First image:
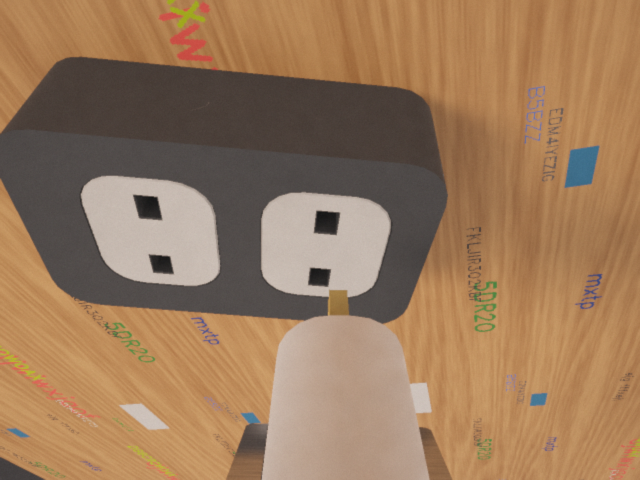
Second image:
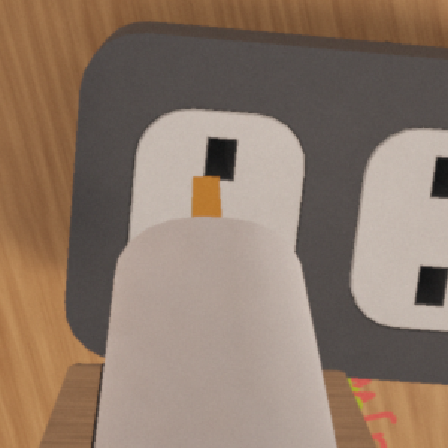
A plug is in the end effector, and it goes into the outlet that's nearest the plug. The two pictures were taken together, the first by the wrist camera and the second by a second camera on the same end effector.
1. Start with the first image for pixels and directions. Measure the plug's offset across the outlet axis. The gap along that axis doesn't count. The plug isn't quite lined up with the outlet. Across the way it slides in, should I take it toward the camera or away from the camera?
toward

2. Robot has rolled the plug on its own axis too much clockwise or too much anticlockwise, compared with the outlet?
anticlockwise

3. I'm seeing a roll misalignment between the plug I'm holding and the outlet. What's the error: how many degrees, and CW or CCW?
4° CCW

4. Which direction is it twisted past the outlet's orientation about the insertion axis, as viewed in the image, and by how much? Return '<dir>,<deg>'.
counterclockwise,4

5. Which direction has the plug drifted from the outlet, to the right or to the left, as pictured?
It has drifted to the right.

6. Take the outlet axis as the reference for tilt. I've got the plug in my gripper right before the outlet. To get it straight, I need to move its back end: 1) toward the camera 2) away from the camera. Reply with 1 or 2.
2

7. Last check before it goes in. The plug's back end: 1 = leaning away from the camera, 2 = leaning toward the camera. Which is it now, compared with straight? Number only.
2

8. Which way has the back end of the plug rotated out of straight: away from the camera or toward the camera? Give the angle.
Toward the camera, 19°
